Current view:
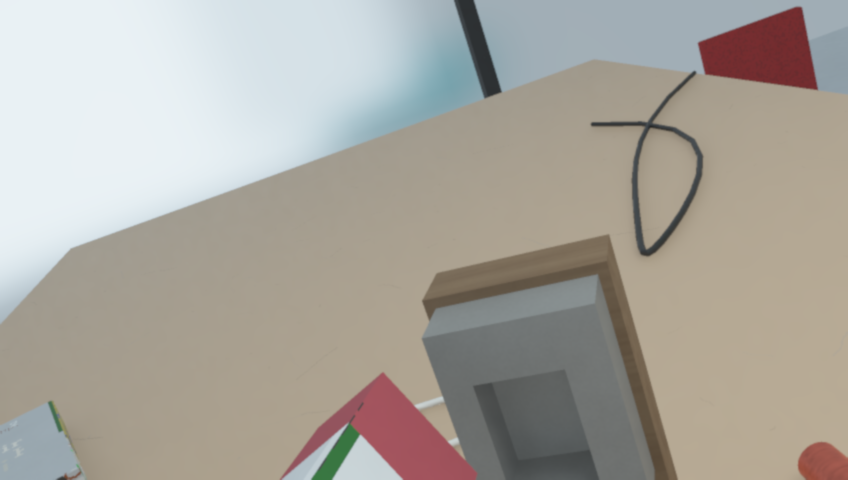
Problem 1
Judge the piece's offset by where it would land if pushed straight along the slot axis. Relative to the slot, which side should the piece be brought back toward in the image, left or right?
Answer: Right
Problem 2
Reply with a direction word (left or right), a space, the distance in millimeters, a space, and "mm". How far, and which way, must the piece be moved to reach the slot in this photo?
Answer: right 26.2 mm
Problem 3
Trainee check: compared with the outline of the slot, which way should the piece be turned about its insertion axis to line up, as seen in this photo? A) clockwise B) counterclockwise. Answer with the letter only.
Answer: A
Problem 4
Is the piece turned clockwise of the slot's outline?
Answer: No.
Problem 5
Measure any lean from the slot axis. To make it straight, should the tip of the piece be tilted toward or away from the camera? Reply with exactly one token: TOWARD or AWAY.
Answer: TOWARD
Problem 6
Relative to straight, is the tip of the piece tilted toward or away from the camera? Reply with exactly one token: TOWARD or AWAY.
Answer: AWAY
